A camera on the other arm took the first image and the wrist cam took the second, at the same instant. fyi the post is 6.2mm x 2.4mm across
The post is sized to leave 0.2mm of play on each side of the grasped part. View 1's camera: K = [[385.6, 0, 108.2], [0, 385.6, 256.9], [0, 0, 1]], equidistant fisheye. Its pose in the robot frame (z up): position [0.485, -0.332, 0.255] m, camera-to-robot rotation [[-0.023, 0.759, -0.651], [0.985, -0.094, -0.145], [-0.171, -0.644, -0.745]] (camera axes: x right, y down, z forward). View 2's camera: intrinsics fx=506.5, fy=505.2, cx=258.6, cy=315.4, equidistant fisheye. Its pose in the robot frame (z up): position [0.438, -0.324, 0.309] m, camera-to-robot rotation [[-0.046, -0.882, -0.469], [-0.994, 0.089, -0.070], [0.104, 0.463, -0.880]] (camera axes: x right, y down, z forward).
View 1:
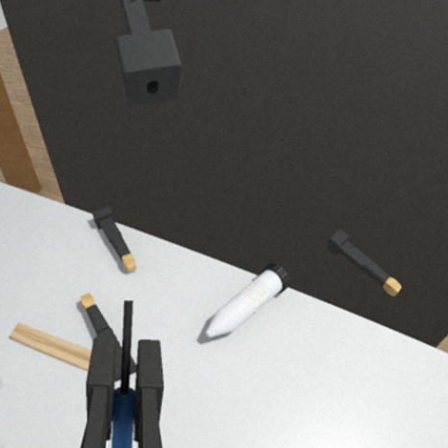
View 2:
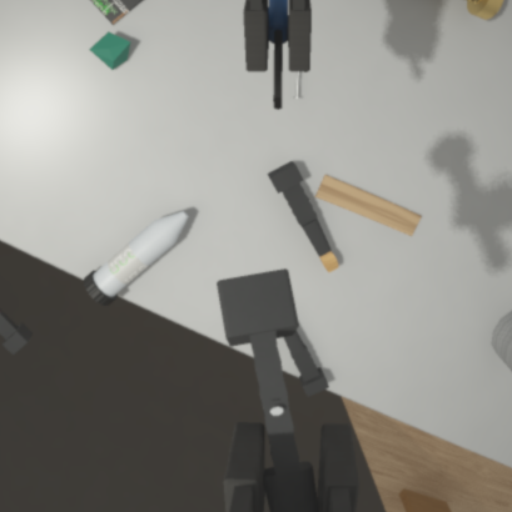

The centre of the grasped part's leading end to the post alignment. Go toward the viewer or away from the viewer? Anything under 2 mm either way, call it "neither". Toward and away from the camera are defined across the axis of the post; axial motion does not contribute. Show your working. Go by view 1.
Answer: View 1: leading end at (152, 87), post at (128, 300)
View 2: leading end at (252, 283), post at (277, 103)
Let g be the gap along the axis, d the offset away from view 1's camera, and s the offset to the right in view 1
s ≈ 4.8 mm
In view 1 it looks 51.9 mm out along the axis: 1.0 g + 0.06 d = 51.9
In view 2 it looks 36.4 mm out along the axis: 0.83 g + 0.55 d - 0.01 s = 36.4
Solving: g = 52.7 mm, d = -13.3 mm
=> away

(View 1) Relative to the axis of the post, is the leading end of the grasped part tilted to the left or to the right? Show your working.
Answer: Leading end at (152, 87)
20 mm back along its center line: (137, 26)
If it were straight, that would be at (152, 25)
The difference has a component of 15.0 px to the left
At about 3.74 px/mm, that's 15.0 / 3.74 = 4.0 mm
Its back end leans asin(4.0 / 20) = 12° that way, so its leading end points to the right
=> right

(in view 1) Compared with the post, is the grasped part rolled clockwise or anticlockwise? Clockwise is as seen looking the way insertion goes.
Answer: clockwise
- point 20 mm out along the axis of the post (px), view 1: (131, 224)
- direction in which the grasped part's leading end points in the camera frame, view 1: [0.16, 0.98, -0.08]
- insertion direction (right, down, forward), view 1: [-0.04, 1.00, -0.05]
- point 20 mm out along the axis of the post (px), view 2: (277, 169)
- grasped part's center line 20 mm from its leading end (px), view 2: (270, 379)
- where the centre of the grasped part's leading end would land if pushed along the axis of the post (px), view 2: (258, 73)
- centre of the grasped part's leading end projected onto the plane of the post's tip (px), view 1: (148, 305)
